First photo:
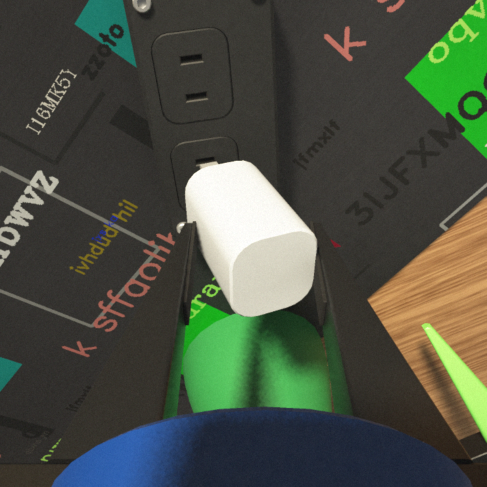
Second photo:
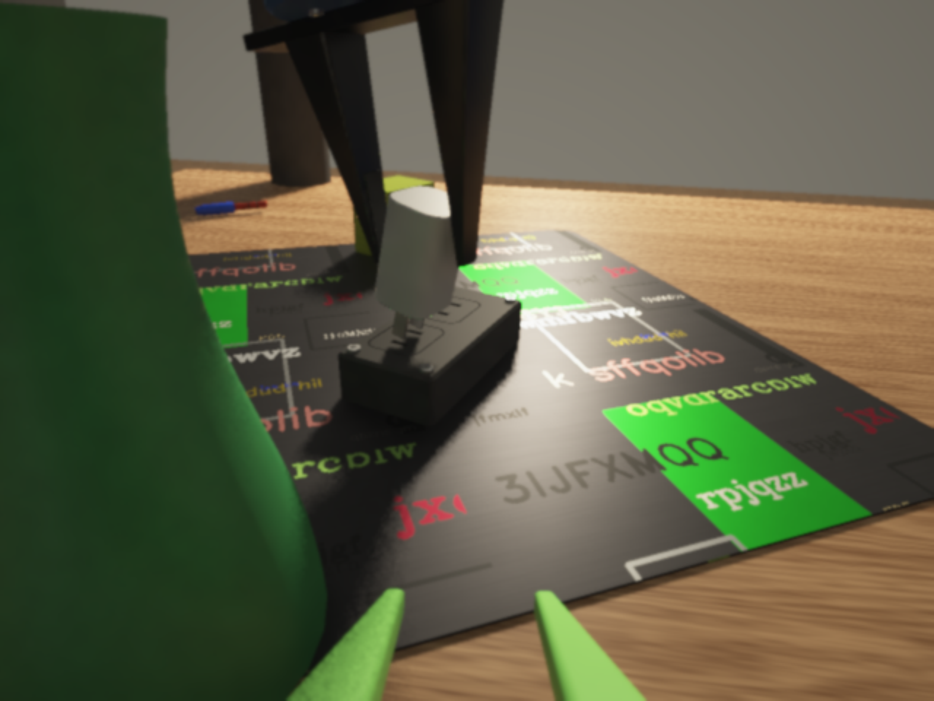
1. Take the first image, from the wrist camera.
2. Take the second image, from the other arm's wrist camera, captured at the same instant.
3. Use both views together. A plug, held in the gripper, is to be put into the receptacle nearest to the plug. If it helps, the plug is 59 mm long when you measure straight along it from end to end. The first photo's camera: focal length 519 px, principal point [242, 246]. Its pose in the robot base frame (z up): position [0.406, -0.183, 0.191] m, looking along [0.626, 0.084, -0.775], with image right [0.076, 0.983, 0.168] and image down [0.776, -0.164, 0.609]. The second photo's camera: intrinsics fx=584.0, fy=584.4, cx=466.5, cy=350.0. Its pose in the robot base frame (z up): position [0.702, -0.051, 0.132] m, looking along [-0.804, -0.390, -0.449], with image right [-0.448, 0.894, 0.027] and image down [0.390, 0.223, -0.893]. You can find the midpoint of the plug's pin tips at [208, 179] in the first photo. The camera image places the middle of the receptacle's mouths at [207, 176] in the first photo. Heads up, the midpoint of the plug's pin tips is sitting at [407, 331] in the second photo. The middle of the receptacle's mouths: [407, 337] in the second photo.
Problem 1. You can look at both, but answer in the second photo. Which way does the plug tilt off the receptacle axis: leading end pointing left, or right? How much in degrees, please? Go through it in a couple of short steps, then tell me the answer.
Leading end at [407, 331]
50 mm back along its center line: [427, 223]
If it were straight, that would be at [404, 216]
The difference has a component of 22.5 px right
At about 2.56 px/mm, that's 22.5 / 2.56 = 8.8 mm
Its rear end leans asin(8.8 / 50) = 10° that way, so its leading end points left
Final answer: 10 degrees left
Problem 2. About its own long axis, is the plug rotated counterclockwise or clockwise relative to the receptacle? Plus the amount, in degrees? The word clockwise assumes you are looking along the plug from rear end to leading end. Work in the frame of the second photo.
4 degrees clockwise
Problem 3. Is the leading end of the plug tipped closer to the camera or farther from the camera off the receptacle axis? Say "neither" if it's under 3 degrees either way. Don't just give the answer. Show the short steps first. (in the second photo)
If it were straight, the plug would be seen about 65° from end-on
It's seen about 59° from end-on
Its rear end leans 65 - 59 = 6° closer to the camera, so its leading end points farther from the camera
Final answer: farther
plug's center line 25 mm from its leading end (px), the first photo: [232, 214]
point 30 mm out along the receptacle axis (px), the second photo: [405, 271]
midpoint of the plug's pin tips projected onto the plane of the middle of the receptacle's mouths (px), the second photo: [407, 337]
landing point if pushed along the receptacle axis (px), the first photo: [207, 175]
